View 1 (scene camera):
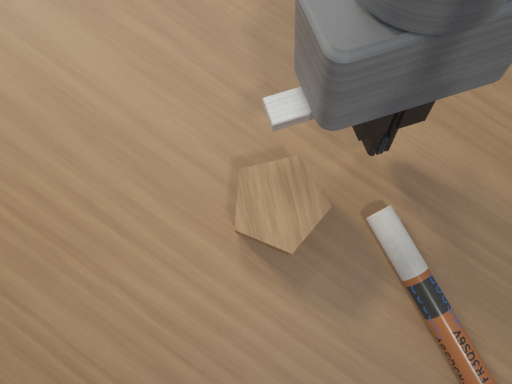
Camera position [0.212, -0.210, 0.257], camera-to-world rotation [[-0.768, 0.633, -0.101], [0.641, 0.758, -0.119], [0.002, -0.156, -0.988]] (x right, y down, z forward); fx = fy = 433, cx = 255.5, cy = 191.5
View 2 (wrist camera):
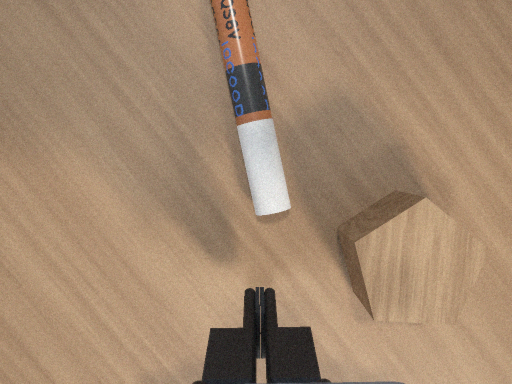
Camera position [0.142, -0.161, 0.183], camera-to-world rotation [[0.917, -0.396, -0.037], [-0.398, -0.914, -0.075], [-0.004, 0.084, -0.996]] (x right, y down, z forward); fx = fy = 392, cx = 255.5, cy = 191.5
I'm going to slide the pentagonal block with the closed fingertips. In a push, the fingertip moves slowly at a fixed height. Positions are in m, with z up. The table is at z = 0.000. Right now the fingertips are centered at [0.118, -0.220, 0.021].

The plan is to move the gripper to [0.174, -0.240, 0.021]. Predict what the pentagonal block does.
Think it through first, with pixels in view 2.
The push goes from [260, 308] to [399, 301].
In view 2, it goes mostly right.
The center of mass is at [403, 256]. Projected to the push's height, it's at [407, 259].
The push's line passes below the center of mass.
Pushing right, below the center of mass, turns it counterclockwise.
Answer: It slides, and turns counterclockwise by about 25° (seen from above).
